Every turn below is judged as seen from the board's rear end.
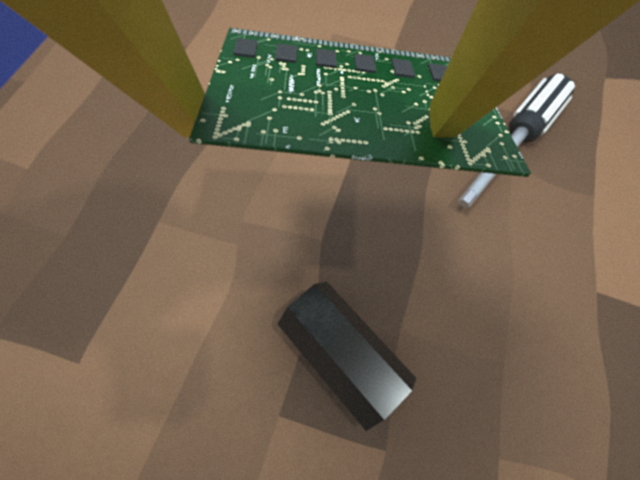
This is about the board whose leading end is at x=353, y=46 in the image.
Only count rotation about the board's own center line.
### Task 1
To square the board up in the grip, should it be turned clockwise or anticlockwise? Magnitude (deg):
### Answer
anticlockwise, 7°
